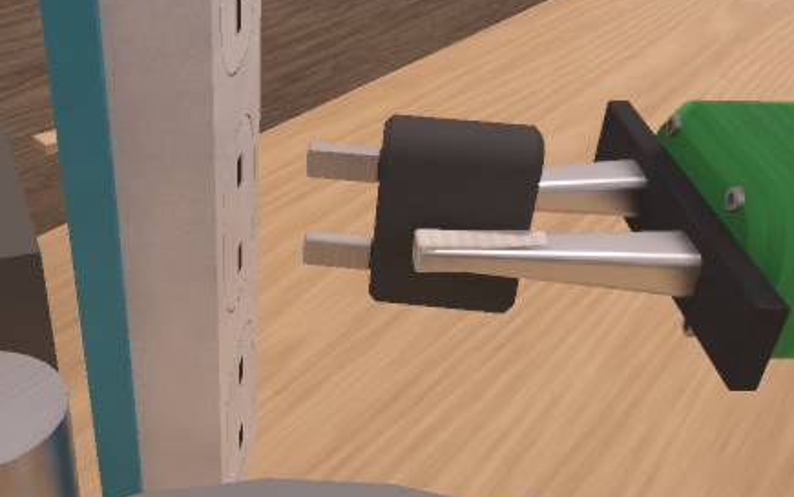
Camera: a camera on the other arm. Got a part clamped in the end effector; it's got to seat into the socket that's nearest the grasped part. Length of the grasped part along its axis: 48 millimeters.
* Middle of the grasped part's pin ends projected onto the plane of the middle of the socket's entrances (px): [237, 198]
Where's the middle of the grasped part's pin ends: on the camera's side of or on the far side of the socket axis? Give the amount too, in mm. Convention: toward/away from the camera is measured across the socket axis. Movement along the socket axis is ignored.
Can't tell exactly from this view: probably between 7 mm to the camera's side and 3 mm to the far side. I'd look again from closer, or from another side.
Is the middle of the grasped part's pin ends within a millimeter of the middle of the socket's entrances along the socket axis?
No
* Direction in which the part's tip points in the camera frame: [-0.99, -0.10, 0.07]
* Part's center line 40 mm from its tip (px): [488, 221]
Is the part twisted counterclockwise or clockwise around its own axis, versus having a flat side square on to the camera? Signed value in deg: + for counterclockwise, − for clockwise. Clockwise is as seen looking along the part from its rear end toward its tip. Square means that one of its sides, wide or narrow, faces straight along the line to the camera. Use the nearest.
+29.1
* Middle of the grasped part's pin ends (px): [305, 205]
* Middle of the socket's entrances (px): [239, 215]
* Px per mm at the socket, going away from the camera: 0.8
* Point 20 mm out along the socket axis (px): [327, 223]
